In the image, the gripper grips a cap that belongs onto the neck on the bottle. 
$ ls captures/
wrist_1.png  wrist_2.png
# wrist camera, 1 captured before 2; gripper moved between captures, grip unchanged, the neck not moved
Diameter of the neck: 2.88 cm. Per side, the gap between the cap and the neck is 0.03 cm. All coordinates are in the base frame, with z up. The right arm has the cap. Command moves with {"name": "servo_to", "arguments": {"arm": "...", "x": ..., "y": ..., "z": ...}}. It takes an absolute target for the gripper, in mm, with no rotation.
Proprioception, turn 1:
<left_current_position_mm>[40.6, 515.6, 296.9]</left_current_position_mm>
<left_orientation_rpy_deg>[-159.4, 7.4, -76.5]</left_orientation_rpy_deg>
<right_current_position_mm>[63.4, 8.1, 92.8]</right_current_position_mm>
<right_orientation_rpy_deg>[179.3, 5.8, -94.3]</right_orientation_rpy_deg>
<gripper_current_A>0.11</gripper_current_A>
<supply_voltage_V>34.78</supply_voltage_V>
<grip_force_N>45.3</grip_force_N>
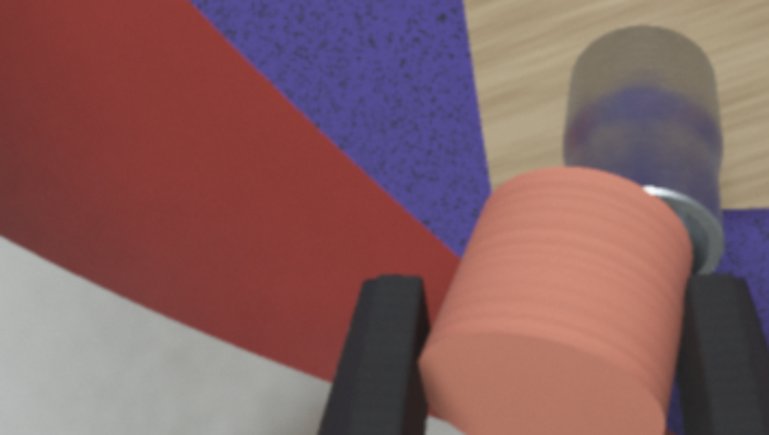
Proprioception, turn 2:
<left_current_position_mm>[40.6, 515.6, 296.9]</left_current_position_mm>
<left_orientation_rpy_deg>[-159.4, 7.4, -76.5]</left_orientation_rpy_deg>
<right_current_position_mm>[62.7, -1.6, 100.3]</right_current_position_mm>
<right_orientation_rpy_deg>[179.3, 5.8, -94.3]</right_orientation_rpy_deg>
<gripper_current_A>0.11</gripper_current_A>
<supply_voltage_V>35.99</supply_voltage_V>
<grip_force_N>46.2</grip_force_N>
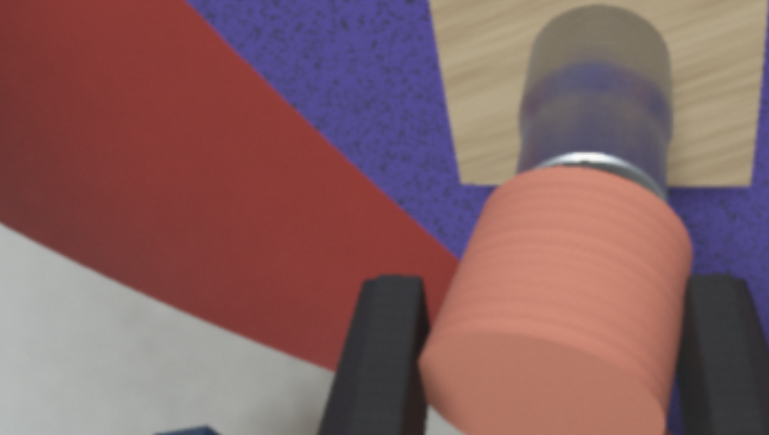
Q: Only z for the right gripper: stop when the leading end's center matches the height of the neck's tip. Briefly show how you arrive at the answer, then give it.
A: Now at [62.7, -1.6, 100.3]
Move by [0.0, 0.0, -18.2]
x: 62.7 + 0.0 = 62.7
y: -1.6 + 0.0 = -1.6
z: 100.3 - 18.2 = 82.1
=> {"name": "servo_to", "arguments": {"arm": "right", "x": 62.7, "y": -1.6, "z": 82.1}}
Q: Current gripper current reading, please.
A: 0.11 A
